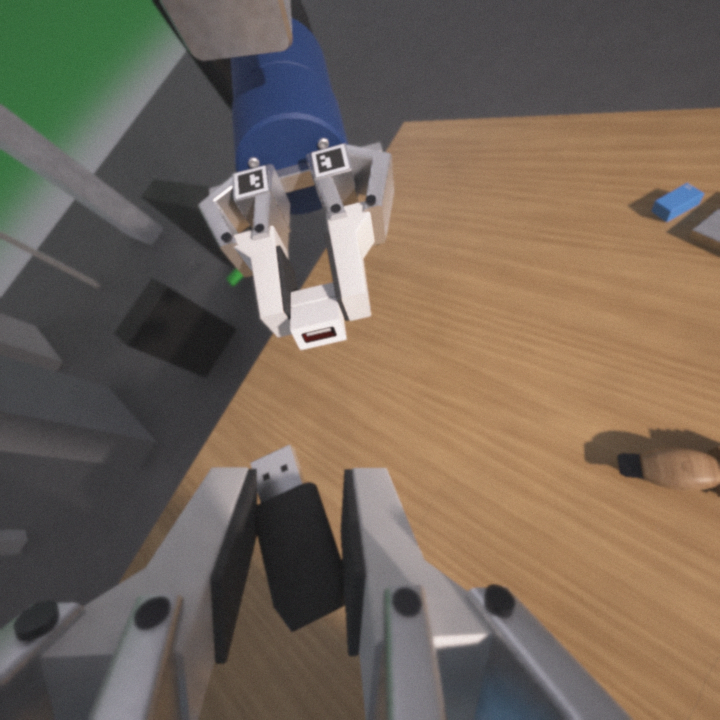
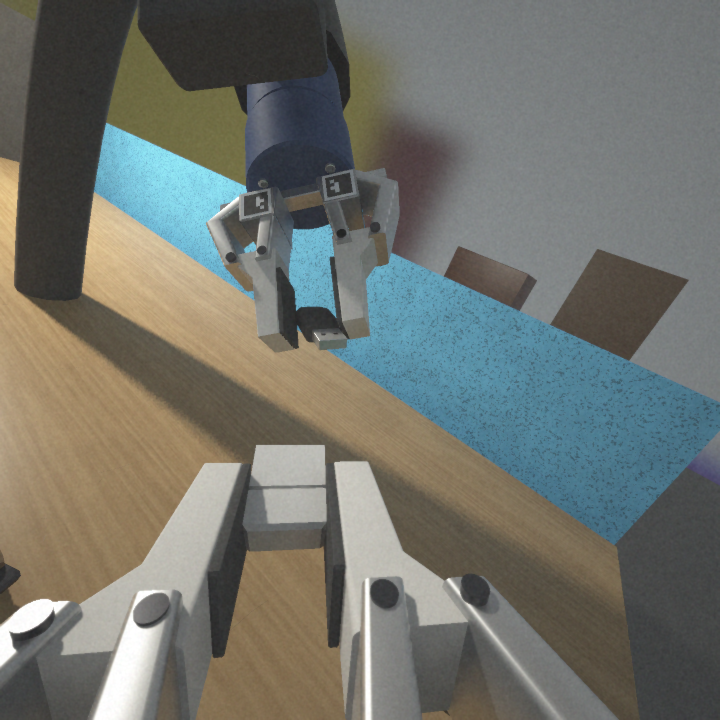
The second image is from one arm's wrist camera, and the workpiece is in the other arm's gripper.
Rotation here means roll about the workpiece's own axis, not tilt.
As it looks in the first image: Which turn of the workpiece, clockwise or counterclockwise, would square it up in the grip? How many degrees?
clockwise, 17°
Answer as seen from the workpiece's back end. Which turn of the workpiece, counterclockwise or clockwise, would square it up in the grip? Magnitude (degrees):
clockwise, 17°
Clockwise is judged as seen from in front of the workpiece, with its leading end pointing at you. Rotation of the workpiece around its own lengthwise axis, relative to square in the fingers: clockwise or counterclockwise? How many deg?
clockwise, 17°
